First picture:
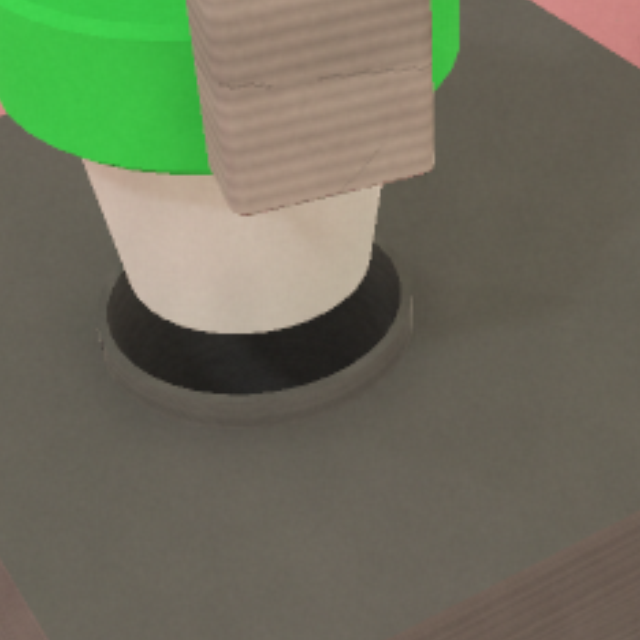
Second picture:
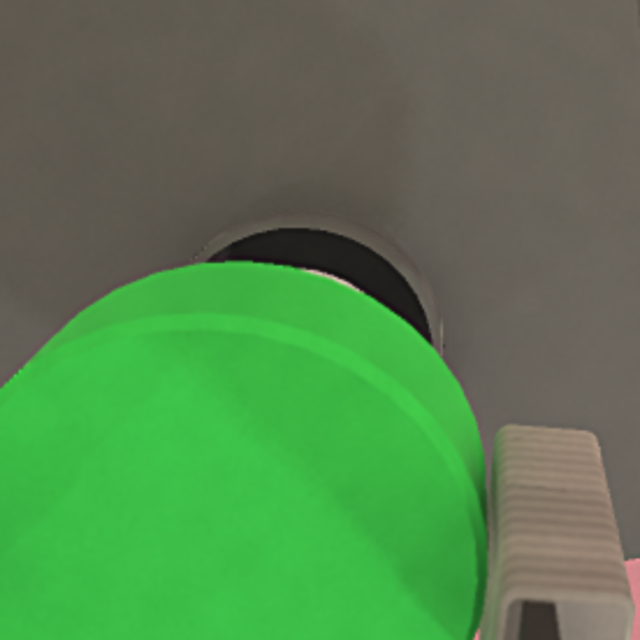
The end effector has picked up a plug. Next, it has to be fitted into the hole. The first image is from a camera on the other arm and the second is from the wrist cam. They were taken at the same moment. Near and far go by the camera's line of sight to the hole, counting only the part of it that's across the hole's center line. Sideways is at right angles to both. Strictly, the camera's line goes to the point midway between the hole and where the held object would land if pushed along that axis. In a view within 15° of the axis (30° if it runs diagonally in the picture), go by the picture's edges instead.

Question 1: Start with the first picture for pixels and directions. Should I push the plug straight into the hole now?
Yes. It's lined up and straight, so push it straight in.
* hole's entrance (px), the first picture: (253, 296)
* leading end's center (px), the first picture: (249, 256)
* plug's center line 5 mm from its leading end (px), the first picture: (245, 220)
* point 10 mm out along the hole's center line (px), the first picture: (245, 225)
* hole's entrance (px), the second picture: (300, 354)
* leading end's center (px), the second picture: (293, 373)
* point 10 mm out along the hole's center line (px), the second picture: (286, 388)
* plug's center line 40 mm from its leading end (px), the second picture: (213, 572)
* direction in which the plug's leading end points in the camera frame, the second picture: [-0.06, -0.23, 0.97]
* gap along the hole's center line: 5.8 mm
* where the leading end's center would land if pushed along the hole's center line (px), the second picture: (301, 354)
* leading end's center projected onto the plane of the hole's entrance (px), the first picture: (253, 297)
